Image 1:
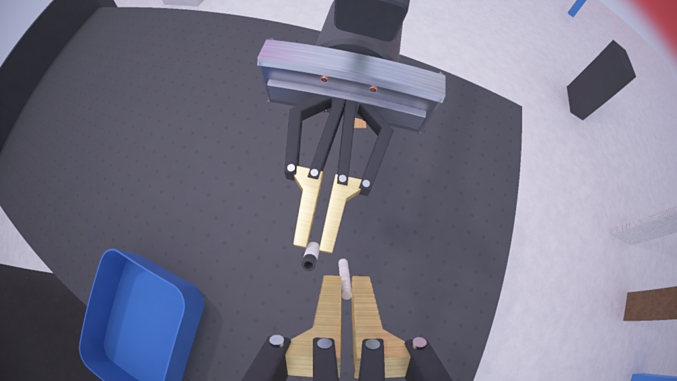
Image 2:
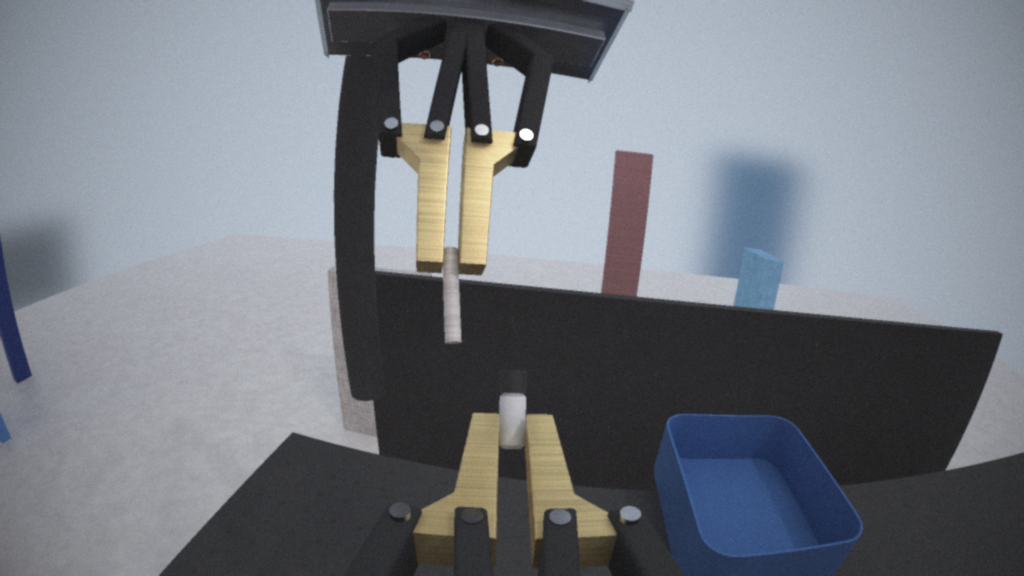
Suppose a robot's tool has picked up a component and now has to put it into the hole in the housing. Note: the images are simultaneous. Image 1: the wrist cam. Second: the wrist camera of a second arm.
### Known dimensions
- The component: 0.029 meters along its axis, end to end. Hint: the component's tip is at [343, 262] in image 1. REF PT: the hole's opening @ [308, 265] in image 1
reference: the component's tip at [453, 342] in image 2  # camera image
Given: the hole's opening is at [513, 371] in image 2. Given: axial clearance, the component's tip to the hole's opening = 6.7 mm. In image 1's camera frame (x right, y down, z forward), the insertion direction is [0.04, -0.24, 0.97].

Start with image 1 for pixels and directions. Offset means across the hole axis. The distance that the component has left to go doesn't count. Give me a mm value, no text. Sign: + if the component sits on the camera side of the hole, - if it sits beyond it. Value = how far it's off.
9.7
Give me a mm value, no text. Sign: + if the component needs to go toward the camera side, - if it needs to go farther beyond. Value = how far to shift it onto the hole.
-9.7
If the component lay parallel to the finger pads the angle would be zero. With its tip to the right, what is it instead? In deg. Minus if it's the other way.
-3
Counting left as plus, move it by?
18.2 mm
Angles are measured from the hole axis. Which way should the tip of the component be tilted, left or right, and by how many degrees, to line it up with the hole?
Right, 5 degrees
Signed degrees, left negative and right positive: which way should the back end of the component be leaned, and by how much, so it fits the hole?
-5°
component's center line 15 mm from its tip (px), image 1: [344, 278]
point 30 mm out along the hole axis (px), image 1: [299, 296]
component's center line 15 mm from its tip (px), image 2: [451, 292]
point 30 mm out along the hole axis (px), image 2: [515, 278]
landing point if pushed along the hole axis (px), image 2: [452, 365]
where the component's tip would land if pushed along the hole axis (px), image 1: [343, 256]
